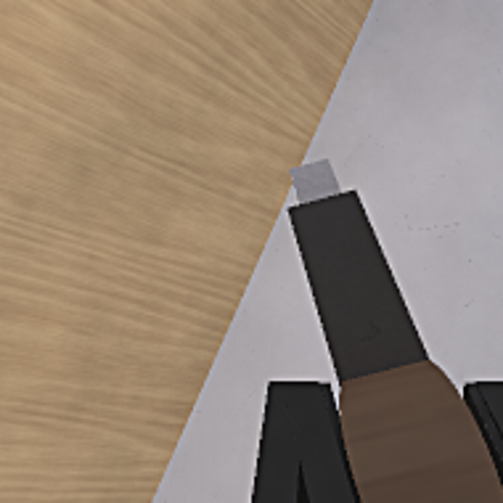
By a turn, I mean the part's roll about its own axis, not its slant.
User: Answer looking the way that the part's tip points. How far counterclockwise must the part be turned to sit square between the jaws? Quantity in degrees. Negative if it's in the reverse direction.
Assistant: -17.2

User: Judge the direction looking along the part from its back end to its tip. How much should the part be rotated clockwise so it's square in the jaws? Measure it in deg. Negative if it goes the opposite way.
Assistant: 17.2

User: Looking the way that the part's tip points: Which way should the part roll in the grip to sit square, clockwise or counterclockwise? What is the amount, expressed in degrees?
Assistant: clockwise, 17.2 deg

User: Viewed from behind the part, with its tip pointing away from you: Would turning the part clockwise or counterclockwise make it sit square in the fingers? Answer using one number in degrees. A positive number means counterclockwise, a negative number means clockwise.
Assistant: -17.2
